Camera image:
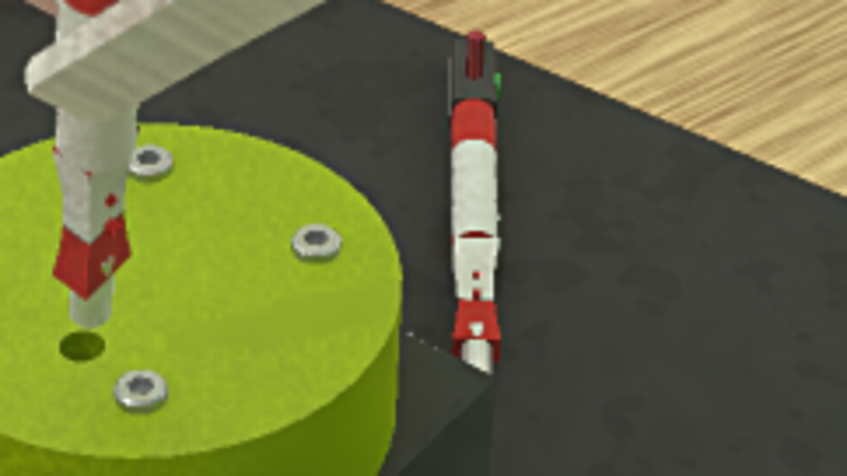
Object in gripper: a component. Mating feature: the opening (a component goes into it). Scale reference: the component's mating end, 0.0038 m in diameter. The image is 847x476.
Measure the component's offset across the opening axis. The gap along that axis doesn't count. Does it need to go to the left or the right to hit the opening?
left
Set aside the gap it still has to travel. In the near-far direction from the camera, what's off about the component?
It's too near the camera.
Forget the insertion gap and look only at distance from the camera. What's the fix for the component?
Move it away from the camera.
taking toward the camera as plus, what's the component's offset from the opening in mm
+5 mm
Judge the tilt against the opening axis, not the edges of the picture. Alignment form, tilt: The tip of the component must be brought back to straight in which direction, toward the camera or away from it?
The tip must be brought back 21° toward the camera.
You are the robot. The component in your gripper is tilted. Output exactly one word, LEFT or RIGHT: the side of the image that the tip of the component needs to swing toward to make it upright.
RIGHT
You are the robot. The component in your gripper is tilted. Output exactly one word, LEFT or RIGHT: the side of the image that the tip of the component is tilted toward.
LEFT
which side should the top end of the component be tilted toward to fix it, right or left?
left
